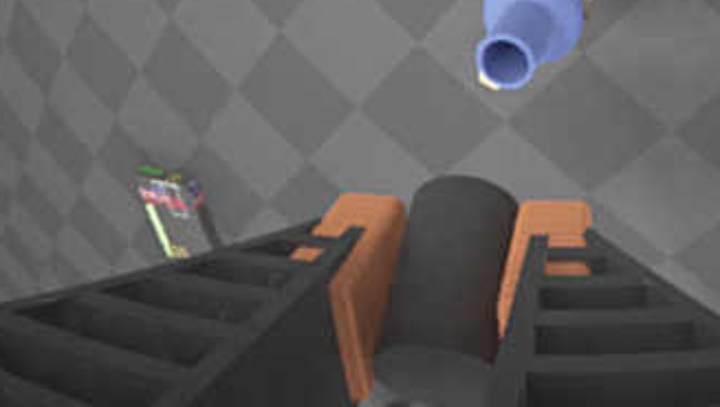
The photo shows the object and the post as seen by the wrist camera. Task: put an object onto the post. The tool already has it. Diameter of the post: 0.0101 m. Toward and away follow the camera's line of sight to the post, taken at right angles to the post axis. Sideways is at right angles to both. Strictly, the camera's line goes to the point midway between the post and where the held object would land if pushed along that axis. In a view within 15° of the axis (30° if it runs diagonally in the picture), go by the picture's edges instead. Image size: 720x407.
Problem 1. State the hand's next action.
Tilt the object's back end 13° left and 4° closer to the camera, pivoting on its leading end. Shift the object 6 mm left and 12 mm closer to the camera. Then guide it straight on.
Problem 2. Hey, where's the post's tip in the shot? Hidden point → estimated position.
(504, 62)
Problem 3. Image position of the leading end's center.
(467, 212)
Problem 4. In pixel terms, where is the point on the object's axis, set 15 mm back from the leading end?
(453, 293)
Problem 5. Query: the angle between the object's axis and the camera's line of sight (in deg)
49
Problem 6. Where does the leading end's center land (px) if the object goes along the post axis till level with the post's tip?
(508, 130)
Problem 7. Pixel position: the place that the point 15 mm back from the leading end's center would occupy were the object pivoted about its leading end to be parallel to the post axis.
(432, 280)
